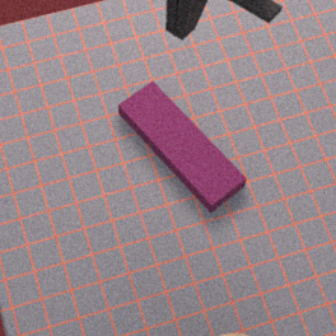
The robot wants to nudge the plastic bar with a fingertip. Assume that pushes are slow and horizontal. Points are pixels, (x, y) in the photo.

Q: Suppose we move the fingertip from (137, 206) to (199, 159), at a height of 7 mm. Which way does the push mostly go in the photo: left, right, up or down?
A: right

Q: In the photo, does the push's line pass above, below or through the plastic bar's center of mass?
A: Below it

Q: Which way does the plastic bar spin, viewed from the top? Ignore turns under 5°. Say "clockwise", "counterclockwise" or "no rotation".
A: counterclockwise
